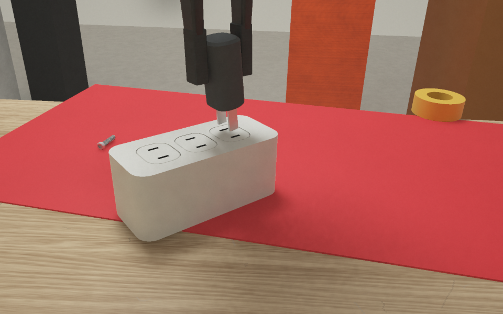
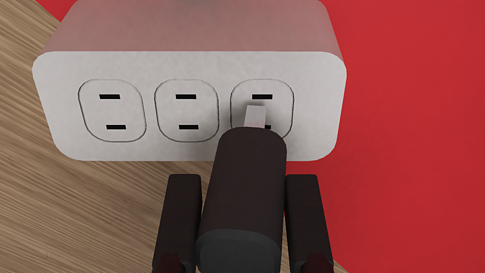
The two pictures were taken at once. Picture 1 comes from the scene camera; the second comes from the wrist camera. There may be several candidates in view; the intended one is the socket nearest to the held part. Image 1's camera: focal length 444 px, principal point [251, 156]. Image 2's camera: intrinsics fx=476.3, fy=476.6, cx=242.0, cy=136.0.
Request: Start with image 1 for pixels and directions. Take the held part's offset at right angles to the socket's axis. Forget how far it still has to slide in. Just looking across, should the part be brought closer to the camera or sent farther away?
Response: farther away

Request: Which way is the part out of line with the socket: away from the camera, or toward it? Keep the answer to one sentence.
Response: It is out of line toward the camera.

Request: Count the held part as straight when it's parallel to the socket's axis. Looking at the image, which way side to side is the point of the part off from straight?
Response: Right

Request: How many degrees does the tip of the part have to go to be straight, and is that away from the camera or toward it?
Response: 4°, toward the camera

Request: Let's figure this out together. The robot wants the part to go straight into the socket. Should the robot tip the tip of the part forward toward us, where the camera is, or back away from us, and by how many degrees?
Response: Forward toward us, 4 degrees.

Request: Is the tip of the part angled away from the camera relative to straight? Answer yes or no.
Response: yes

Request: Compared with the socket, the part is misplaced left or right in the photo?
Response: Left
